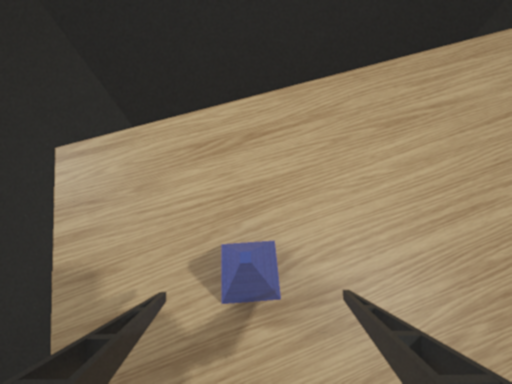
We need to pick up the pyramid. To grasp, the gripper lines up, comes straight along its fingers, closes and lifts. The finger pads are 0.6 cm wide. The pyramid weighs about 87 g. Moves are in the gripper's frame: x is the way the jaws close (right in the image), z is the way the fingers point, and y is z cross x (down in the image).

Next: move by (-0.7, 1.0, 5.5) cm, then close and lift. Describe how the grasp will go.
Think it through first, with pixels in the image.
Open fingertips: (184, 276) and (307, 275)
Their height above the table: 3.1 cm
Way in: clear.
The fingers overlap it by 2.1 cm from their tips.
Width at the pads: 3.7 cm
Once gripped, the pads press on it about 15° from head-on.
Weight: about 87 g
Center of mass: (248, 267)
The pads can hold that.
Answer: It's held firmly, and lifts cleanly.
